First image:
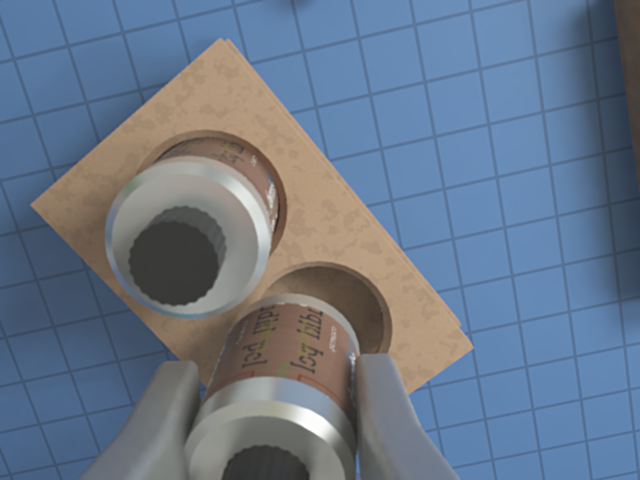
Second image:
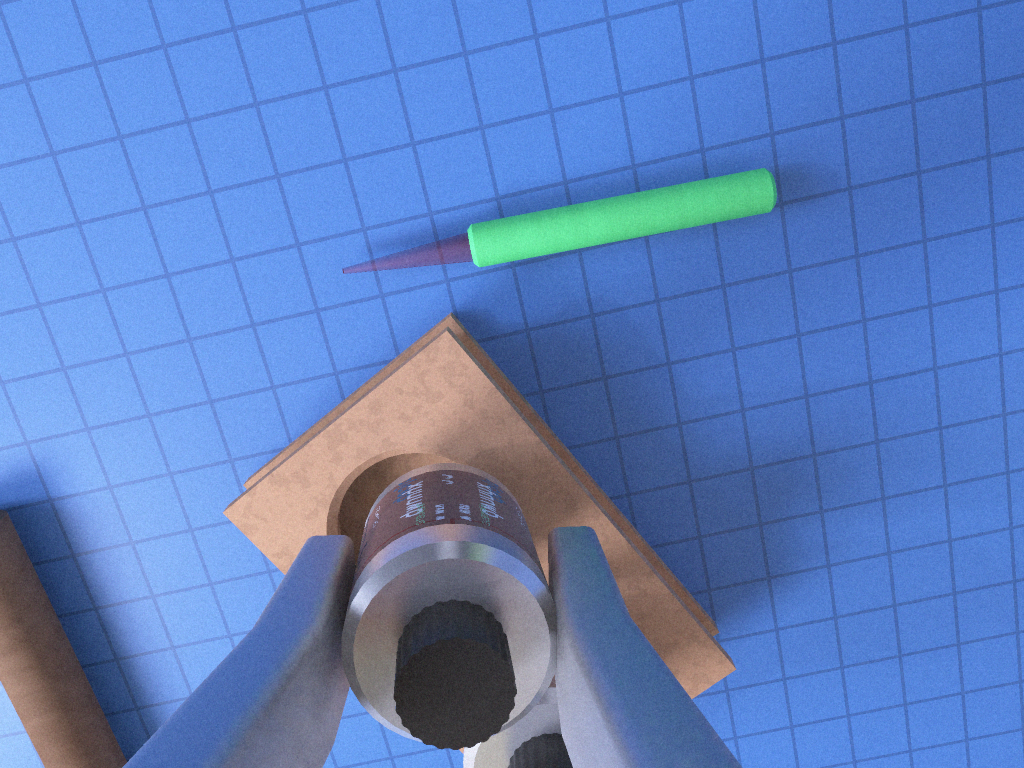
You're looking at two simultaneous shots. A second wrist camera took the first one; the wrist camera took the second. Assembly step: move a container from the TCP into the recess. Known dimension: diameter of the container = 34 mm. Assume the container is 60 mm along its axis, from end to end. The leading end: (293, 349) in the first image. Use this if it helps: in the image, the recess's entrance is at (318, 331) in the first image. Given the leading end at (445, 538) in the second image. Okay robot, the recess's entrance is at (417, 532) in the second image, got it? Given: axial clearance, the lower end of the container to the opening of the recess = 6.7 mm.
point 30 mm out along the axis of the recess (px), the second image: (403, 606)
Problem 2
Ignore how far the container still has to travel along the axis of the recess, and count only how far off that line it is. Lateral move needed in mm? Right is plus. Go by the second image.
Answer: -6.1 mm
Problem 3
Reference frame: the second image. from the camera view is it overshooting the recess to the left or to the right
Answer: to the right
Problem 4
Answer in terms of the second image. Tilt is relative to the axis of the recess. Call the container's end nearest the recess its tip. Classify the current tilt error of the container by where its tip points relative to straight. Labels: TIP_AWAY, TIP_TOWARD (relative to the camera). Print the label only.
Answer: TIP_AWAY
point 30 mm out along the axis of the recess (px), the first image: (319, 386)
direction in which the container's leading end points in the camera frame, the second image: [-0.09, -0.18, 0.98]
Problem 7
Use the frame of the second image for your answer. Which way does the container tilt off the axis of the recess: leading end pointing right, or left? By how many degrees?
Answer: left, 4 degrees
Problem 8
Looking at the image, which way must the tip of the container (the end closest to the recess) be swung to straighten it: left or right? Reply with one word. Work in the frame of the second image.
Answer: right
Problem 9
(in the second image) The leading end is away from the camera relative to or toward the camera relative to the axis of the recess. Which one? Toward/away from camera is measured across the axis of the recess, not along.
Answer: toward
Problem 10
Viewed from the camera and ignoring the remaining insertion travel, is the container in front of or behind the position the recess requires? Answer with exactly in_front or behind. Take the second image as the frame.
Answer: in_front
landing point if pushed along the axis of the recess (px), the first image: (294, 338)
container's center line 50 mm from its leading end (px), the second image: (453, 658)
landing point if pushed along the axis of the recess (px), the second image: (447, 524)
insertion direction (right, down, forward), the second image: [-0.01, -0.28, 0.96]
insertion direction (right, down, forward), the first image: [-0.01, -0.28, 0.96]
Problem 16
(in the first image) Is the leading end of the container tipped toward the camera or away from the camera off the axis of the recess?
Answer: toward
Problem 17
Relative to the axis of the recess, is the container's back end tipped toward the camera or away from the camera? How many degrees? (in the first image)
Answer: away, 6 degrees
